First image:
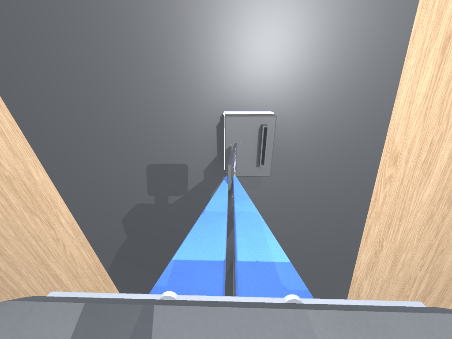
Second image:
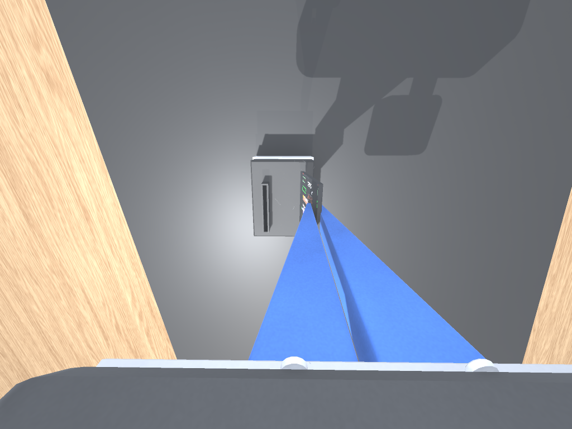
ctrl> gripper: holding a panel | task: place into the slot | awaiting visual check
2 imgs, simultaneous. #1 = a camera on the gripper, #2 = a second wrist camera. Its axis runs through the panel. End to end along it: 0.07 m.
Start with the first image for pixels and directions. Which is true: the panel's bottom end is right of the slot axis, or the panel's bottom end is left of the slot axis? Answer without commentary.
left

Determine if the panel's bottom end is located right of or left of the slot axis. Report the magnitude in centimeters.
3.9 cm left

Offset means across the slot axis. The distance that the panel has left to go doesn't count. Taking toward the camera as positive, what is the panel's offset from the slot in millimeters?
-3 mm

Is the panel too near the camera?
No

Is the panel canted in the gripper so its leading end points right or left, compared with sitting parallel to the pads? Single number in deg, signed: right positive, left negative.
5.6

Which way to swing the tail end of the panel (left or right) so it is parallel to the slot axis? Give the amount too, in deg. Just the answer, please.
5.2 degrees right

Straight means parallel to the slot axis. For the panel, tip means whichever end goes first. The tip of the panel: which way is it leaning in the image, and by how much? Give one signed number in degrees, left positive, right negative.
-5.2°

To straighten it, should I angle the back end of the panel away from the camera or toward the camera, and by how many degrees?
Away from the camera, 2.0 degrees

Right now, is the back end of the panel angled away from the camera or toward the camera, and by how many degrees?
Toward the camera, 2.0 degrees

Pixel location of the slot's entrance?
[264, 147]

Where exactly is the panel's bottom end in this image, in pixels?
[235, 162]

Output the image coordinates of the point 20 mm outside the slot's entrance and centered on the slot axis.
[267, 152]

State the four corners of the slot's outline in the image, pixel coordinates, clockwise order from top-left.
[264, 127], [267, 127], [263, 165], [261, 165]

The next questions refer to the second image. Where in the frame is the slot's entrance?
[265, 209]

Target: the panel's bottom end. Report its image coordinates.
[301, 197]

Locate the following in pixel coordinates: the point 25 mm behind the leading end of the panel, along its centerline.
[306, 203]

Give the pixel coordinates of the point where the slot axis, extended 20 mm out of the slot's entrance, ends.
[263, 215]

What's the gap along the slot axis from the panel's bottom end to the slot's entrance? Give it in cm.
Hard to tell at this size: roughly 0.3 to 2.6 cm. A closer look would help.

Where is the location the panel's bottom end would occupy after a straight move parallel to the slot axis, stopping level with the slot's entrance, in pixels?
[300, 194]

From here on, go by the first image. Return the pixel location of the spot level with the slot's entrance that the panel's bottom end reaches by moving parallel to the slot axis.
[235, 159]
